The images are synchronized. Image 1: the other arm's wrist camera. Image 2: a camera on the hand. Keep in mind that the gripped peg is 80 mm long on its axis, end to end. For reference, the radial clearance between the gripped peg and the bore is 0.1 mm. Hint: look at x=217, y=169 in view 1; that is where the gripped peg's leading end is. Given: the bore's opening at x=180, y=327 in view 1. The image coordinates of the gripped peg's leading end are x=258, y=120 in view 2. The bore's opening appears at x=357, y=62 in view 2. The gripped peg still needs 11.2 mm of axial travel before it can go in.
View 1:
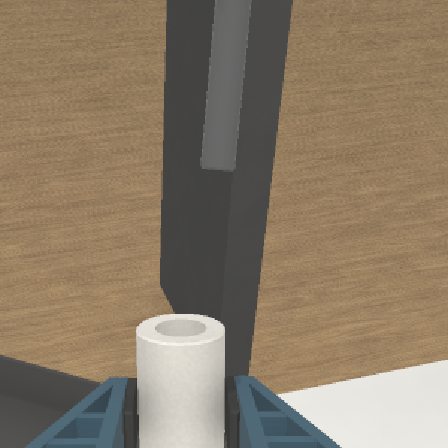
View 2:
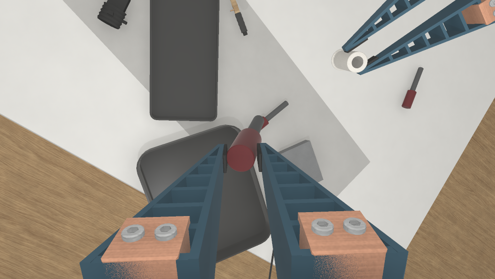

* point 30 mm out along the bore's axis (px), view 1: x=179, y=160
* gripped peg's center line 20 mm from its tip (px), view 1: x=224, y=90
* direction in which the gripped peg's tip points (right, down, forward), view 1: [-0.09, 0.96, 0.27]
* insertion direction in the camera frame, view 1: [0.00, 0.90, 0.43]
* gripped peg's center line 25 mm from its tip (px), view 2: x=254, y=129
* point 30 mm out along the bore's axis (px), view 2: x=373, y=64
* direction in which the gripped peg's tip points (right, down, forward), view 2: [0.17, -0.33, 0.93]
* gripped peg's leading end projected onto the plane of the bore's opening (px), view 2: x=257, y=117
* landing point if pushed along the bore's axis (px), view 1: x=217, y=211
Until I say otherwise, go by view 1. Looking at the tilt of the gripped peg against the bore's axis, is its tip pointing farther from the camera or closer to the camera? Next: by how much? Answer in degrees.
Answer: 10° closer
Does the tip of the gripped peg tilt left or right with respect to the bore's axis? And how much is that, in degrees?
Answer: 5° left
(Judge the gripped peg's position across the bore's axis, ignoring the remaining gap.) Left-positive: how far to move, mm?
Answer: 8 mm
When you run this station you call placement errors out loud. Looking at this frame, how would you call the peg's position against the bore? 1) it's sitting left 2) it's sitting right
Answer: 2
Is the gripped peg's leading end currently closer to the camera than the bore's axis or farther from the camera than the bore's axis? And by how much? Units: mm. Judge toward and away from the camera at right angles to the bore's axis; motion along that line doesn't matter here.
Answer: 90 mm farther
